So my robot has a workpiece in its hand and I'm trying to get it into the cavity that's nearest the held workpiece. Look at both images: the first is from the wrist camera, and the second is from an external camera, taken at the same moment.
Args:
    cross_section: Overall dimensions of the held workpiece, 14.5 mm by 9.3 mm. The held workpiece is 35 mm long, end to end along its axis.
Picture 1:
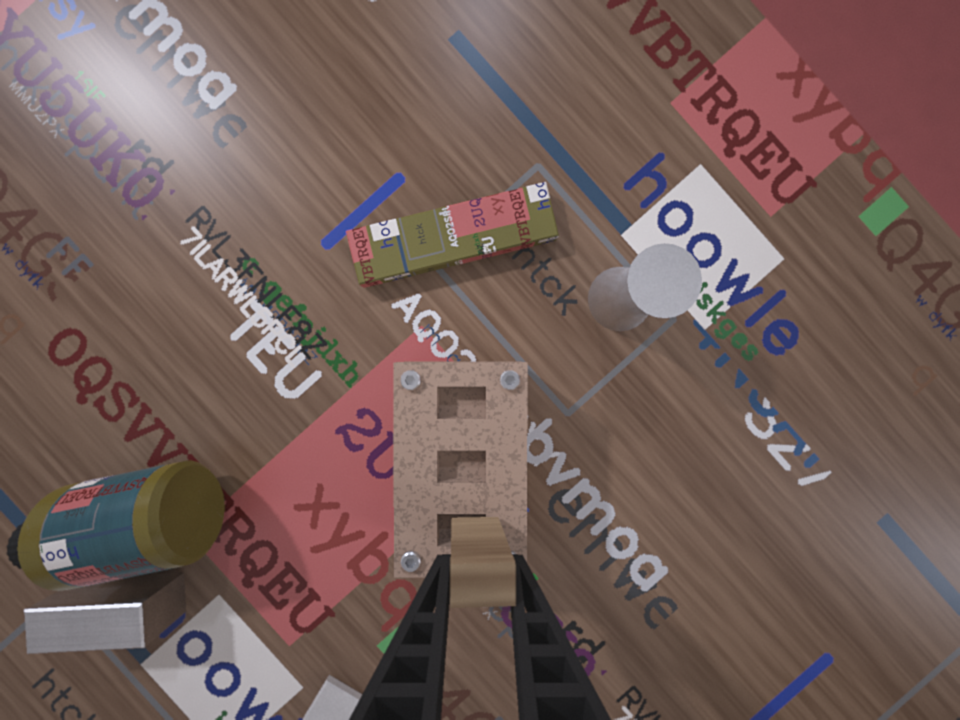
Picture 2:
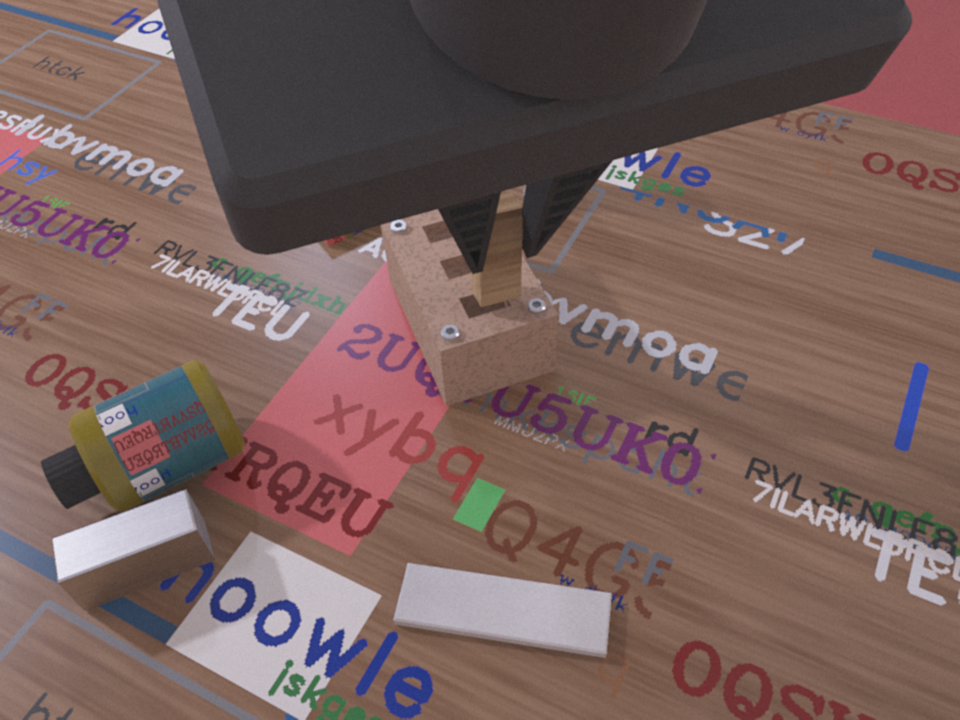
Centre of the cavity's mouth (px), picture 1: (461, 530)
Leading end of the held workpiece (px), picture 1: (475, 532)
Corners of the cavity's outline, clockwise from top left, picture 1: (437, 514), (486, 514), (486, 546), (437, 546)
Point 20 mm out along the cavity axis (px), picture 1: (458, 562)
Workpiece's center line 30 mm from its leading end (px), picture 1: (481, 574)
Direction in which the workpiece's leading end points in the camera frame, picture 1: [-0.06, 0.10, 0.99]
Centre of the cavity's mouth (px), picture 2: (484, 302)
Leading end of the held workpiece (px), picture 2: (496, 293)
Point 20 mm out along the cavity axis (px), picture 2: (482, 259)
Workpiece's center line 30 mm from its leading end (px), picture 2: (495, 219)
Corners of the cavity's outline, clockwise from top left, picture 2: (458, 298), (500, 286), (511, 305), (469, 318)
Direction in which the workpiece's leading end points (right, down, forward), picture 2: [0.02, 0.72, 0.69]
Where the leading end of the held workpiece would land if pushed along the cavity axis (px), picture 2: (496, 298)
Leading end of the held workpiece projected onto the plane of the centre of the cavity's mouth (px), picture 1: (475, 529)
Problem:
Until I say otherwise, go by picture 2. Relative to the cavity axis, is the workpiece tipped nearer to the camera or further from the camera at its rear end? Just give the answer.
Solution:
Further
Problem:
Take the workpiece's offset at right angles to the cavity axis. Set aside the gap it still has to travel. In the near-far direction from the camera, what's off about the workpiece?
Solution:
It's too far from the camera.
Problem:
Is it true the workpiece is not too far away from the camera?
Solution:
No
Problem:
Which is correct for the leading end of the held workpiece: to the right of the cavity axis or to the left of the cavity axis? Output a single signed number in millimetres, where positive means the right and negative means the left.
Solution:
+4
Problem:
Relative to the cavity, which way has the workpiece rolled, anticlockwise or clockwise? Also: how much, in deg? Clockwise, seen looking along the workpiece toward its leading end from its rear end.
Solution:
0°
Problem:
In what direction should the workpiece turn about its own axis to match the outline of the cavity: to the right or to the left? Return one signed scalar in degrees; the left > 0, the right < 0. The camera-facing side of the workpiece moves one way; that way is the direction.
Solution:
0
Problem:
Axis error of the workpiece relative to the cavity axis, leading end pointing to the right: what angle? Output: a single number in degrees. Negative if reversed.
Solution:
-1
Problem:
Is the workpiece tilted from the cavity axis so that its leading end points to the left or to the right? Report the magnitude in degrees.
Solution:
Left, 1°
